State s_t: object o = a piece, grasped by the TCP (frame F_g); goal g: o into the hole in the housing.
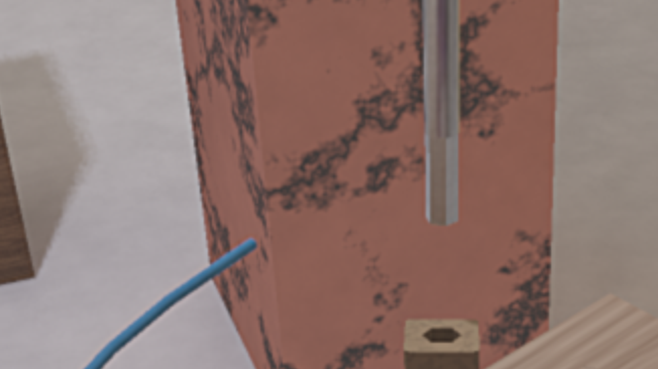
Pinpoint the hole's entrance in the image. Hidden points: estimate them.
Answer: (441,335)
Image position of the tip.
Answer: (442,220)
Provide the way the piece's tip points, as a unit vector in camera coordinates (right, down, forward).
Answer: [0.00, 0.85, 0.53]
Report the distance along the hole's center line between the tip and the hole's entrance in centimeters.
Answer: 0.9 cm
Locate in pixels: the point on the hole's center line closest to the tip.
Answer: (441,254)
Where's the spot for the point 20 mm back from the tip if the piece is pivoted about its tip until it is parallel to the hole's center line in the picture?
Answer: (441,37)
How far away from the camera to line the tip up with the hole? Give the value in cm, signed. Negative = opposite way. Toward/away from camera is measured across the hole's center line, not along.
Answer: -0.9
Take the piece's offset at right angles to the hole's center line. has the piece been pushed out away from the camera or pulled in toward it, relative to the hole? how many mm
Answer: pushed out away from the camera, 9 mm
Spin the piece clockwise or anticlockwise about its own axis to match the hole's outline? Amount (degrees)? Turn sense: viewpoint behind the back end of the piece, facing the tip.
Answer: Can't tell exactly from this view: probably between 8° clockwise and 20° anticlockwise. I'd look again from closer, or from another side.
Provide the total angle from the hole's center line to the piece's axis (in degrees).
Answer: 0°
